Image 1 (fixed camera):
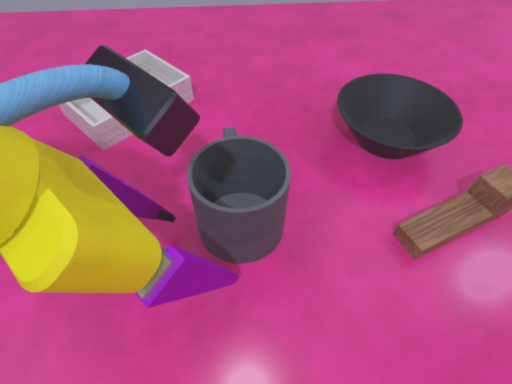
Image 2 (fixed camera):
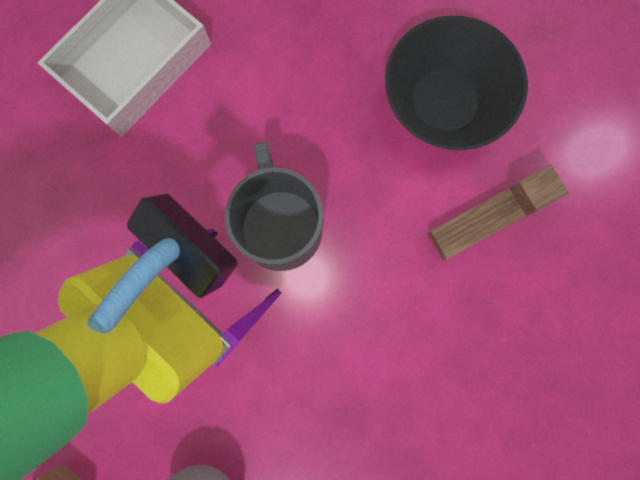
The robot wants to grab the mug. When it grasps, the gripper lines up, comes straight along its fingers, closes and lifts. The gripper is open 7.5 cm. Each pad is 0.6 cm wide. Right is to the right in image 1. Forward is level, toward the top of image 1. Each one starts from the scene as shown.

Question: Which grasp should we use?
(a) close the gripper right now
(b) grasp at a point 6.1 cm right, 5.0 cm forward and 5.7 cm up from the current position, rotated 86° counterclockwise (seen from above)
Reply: (b)

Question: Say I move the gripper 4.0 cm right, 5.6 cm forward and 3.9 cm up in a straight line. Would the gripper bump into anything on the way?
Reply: Yes.
